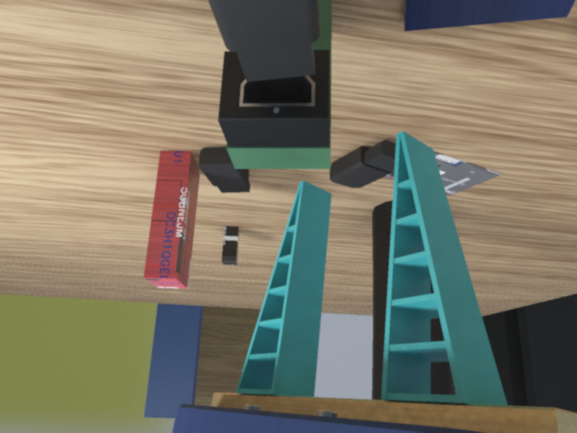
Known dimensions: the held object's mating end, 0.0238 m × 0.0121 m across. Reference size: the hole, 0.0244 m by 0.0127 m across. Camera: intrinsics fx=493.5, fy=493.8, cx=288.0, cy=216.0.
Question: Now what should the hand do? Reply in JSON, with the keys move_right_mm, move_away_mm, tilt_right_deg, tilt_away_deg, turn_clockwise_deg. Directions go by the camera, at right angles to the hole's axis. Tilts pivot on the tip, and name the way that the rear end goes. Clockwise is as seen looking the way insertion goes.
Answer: {"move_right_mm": -2.2, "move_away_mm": -4.7, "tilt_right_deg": 3, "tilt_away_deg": -1, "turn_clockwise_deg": 4}
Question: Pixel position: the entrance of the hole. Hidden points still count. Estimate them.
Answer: (277, 87)
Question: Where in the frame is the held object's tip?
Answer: (280, 64)
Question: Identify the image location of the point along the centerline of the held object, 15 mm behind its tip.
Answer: (273, 34)
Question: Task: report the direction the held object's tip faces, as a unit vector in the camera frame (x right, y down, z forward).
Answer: [0.13, 0.34, 0.93]
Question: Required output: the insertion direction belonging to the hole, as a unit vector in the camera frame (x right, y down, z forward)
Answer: [0.07, 0.33, 0.94]
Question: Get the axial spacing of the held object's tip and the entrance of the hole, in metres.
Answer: 0.0068
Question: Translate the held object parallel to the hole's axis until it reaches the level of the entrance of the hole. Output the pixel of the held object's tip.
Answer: (282, 75)
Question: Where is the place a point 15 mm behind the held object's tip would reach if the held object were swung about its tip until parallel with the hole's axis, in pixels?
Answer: (276, 35)
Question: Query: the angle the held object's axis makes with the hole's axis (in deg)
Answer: 3
